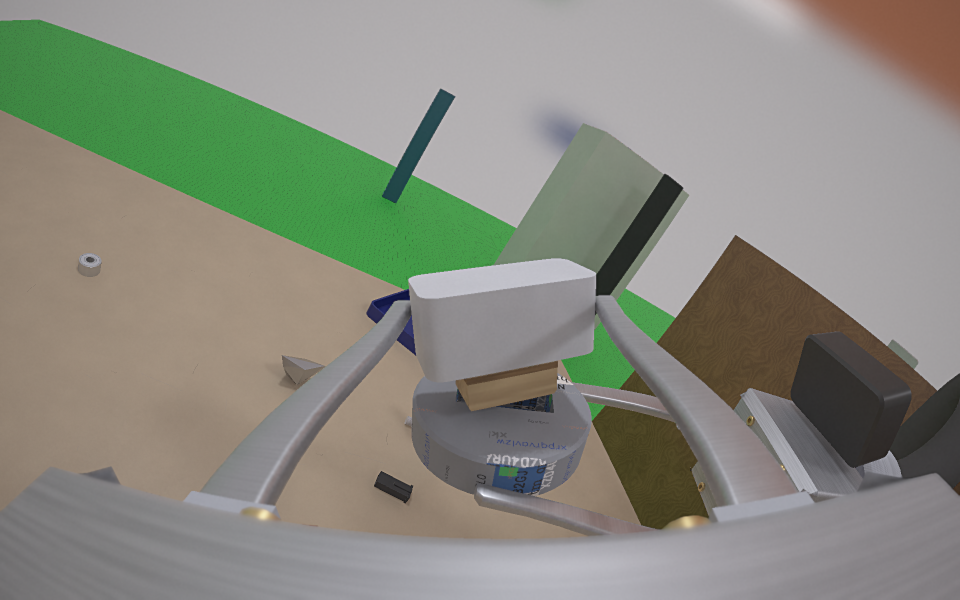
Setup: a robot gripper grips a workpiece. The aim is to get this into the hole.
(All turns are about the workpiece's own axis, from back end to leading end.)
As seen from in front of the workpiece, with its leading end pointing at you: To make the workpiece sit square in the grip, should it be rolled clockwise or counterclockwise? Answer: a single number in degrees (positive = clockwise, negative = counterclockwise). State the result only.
-21
